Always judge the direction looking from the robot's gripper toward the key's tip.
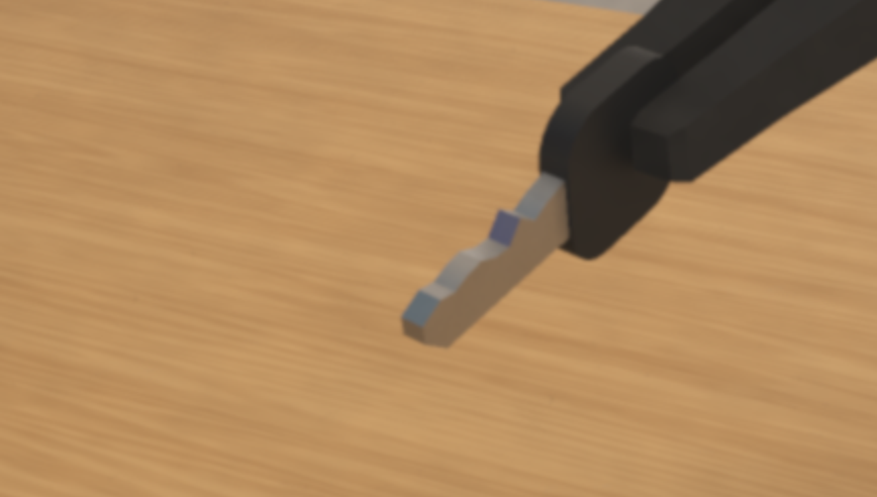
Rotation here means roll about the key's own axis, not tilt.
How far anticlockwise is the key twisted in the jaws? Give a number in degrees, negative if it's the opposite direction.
5
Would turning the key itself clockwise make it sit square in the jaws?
Yes
